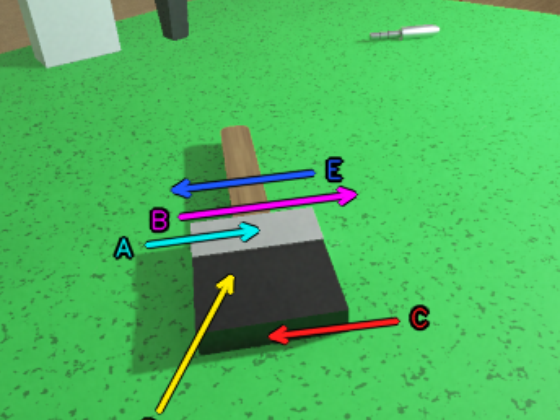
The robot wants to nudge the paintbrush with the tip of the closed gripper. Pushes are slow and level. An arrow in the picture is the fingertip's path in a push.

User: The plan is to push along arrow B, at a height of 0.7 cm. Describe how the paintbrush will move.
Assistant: It slides, and turns clockwise by about 45° (seen from above).
